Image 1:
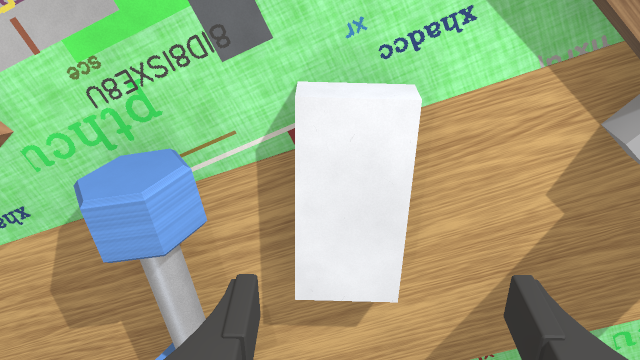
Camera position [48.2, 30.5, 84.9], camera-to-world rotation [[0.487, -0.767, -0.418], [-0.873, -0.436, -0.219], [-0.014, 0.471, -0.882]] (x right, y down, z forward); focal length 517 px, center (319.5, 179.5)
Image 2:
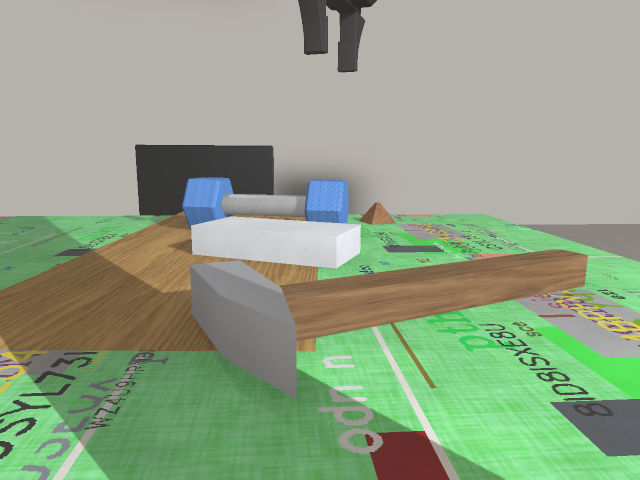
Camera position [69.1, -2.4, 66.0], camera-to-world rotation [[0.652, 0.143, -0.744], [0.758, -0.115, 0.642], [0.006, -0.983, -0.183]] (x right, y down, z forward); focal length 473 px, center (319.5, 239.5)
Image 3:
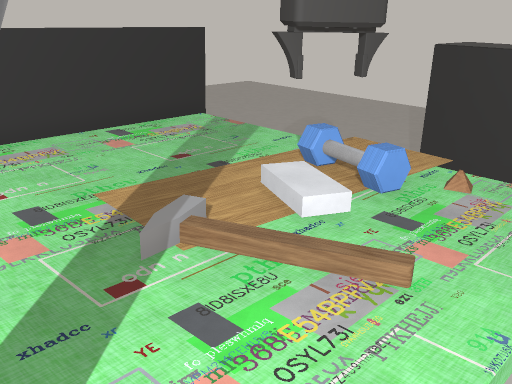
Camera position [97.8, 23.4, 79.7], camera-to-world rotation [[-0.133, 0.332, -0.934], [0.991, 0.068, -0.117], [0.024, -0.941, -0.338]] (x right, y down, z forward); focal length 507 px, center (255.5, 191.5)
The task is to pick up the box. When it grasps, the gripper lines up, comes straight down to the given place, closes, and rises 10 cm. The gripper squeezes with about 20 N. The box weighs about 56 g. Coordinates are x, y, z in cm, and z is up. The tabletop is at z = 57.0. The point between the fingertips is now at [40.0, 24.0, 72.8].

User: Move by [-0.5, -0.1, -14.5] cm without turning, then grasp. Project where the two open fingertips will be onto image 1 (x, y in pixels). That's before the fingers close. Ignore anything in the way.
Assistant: [287, 126] and [421, 126]

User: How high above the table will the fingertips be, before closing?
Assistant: 1.3 cm

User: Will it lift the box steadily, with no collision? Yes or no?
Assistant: Yes

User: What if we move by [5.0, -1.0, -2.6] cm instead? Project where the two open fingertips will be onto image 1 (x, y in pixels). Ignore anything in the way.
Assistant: [368, 143] and [609, 142]

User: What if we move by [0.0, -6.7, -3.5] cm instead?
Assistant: [423, 301] and [616, 301]

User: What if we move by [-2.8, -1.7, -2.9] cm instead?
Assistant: [275, 310] and [470, 311]

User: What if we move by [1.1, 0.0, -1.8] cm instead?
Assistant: [280, 235] and [511, 235]

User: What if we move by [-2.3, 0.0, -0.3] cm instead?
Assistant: [229, 337] and [458, 338]
